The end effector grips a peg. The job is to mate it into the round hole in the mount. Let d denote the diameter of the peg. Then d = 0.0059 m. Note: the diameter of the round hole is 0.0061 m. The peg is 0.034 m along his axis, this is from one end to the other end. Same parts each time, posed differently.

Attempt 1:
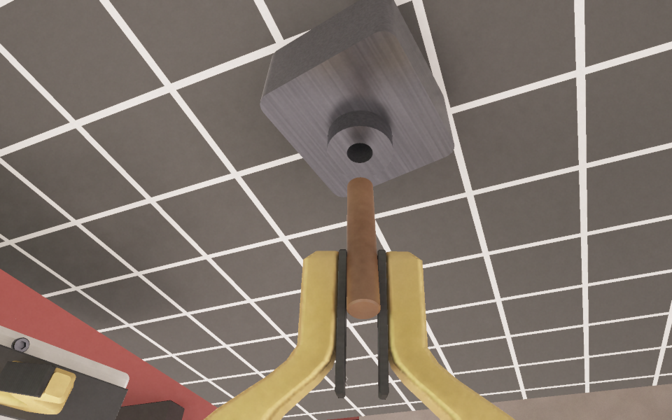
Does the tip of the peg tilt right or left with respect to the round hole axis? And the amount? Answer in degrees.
left, 1°
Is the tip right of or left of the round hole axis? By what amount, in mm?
0 mm
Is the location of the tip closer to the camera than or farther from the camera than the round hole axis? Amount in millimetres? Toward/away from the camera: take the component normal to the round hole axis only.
farther, 2 mm
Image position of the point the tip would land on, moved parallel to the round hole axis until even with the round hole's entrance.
[360, 160]

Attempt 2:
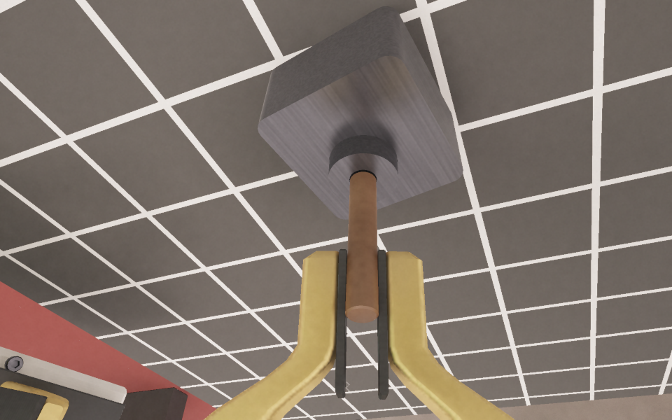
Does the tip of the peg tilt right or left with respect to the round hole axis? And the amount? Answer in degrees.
0°
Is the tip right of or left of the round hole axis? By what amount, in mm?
0 mm
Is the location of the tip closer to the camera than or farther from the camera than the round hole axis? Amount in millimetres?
0 mm
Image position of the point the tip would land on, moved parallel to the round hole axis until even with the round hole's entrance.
[363, 179]
